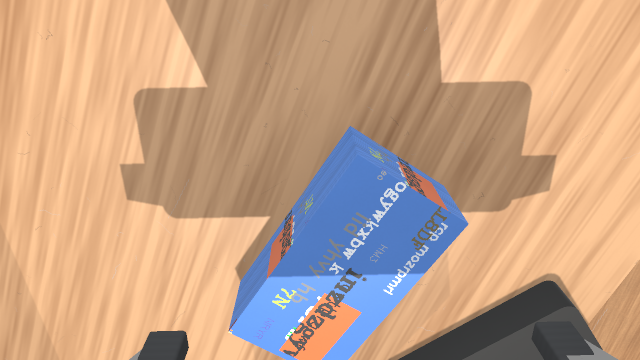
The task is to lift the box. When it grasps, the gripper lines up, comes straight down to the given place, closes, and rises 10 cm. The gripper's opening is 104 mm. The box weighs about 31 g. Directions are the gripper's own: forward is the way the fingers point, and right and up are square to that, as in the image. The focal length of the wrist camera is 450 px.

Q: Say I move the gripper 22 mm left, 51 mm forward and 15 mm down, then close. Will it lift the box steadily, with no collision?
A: Yes
